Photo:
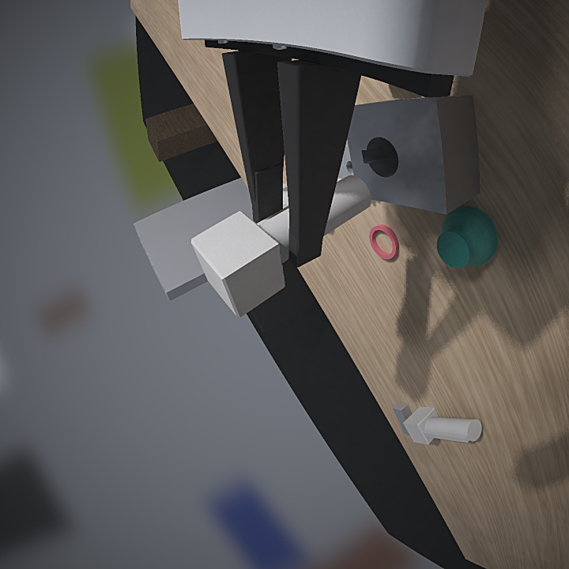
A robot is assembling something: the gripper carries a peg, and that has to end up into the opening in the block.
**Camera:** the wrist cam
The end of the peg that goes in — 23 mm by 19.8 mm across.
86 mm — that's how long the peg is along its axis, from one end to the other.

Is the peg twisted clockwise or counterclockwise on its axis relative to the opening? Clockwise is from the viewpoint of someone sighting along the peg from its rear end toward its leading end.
Clockwise
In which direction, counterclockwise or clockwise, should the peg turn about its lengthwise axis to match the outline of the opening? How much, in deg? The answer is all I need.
23 deg counterclockwise
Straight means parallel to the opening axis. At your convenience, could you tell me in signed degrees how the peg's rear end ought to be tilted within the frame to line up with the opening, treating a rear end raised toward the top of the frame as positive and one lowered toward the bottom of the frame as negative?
+6°
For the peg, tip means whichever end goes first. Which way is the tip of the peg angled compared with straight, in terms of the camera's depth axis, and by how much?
Toward the camera, 2°
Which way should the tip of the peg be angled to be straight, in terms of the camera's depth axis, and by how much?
Away from the camera, 2°
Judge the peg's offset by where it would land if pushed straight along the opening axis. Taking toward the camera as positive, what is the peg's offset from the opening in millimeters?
-8 mm
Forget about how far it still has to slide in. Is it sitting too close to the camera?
No
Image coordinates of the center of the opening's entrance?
(381,157)
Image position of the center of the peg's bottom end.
(356,192)
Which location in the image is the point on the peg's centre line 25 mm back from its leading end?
(321,213)
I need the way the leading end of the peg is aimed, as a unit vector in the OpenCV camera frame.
[0.78, -0.54, 0.31]
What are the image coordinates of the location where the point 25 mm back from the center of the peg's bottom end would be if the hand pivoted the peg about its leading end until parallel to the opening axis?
(320,208)
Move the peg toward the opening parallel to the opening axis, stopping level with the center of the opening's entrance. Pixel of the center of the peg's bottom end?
(380,182)
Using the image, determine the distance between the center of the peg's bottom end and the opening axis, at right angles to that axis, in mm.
15
